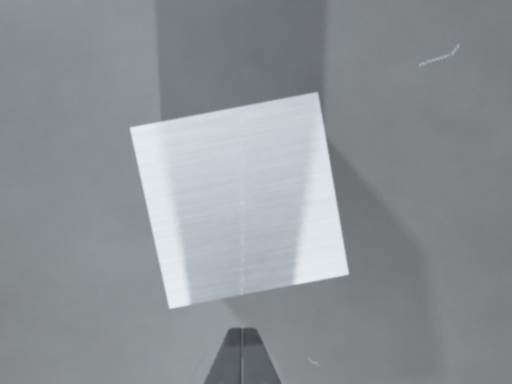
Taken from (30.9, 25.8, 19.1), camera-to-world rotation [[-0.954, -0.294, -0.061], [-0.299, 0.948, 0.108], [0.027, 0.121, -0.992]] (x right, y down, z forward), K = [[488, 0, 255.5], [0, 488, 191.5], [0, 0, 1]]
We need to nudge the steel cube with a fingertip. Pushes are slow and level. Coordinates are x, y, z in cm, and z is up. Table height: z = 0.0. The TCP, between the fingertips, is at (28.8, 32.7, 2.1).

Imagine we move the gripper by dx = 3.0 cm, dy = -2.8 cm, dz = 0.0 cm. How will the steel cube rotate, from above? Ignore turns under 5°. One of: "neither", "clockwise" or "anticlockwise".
clockwise

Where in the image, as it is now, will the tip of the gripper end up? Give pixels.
(184, 235)

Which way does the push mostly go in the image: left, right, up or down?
up

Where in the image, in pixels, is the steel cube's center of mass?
(242, 191)

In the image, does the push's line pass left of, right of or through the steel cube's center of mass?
Left of it
